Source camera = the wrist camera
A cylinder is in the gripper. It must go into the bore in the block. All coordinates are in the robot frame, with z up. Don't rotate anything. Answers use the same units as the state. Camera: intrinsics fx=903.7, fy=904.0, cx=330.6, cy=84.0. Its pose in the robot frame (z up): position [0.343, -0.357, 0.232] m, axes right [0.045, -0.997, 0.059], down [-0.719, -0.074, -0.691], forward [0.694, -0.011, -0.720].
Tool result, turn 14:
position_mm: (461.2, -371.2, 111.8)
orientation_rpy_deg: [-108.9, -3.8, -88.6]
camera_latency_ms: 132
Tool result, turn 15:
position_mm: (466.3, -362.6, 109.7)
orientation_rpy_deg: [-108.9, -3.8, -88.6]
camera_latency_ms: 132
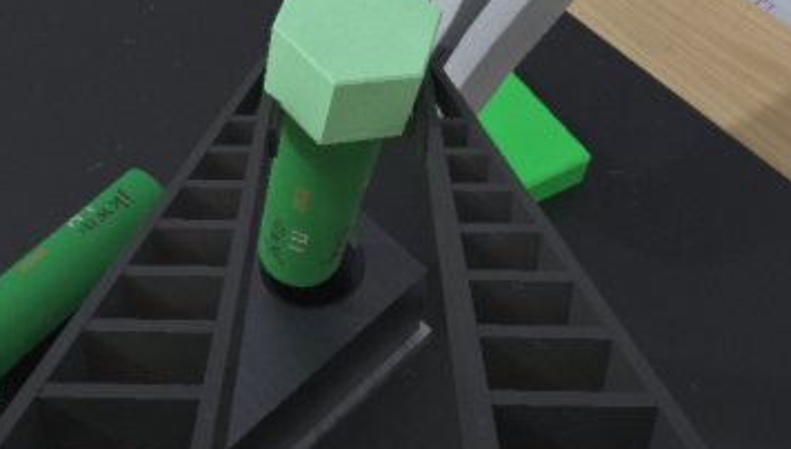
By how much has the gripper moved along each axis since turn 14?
(5.1, 8.6, -2.1)

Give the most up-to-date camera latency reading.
132 ms

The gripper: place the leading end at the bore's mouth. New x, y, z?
(469.8, -365.7, 98.3)
